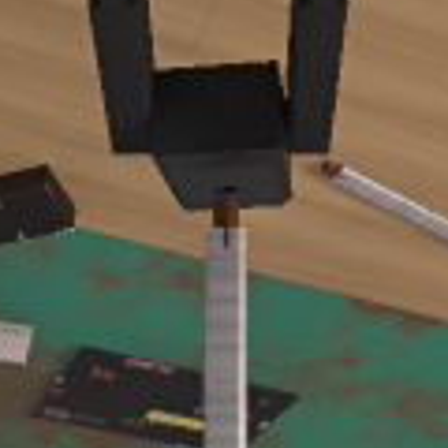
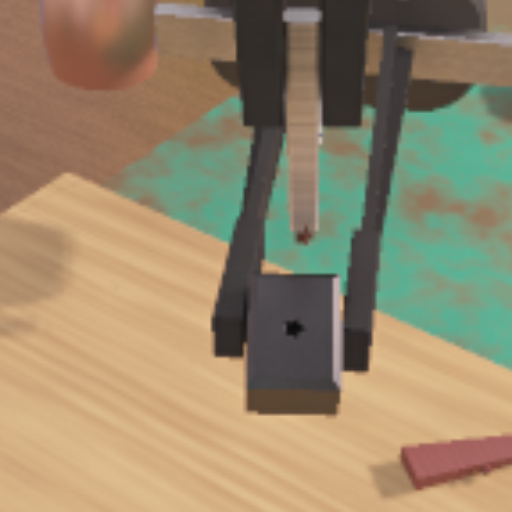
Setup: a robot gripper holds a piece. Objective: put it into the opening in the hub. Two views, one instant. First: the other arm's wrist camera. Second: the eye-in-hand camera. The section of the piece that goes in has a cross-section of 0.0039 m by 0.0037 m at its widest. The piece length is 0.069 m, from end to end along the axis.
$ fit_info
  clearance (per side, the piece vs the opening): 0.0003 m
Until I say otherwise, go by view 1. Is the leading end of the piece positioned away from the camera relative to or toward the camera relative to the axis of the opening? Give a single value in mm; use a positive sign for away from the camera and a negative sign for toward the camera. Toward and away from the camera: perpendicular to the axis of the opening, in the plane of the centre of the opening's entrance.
-17.9
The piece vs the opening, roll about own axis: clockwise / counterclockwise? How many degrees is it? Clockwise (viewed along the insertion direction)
Unclear from this view: somewhere between 16° clockwise and 33° counterclockwise. I'd look again from closer, or from another side.
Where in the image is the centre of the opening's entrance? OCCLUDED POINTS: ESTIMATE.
[226, 190]
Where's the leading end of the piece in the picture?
[225, 199]
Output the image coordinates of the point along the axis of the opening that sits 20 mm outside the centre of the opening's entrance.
[230, 310]
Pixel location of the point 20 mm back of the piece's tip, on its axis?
[225, 334]
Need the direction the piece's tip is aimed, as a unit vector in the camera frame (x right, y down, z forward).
[0.00, -0.98, 0.19]
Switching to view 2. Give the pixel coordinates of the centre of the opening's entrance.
[293, 327]
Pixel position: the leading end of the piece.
[304, 238]
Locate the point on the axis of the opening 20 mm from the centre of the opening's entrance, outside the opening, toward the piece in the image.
[296, 283]
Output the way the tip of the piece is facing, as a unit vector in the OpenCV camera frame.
[0.02, 0.50, 0.87]
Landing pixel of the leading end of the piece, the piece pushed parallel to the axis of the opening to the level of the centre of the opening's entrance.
[303, 254]
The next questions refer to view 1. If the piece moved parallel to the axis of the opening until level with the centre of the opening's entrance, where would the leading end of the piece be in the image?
[224, 155]
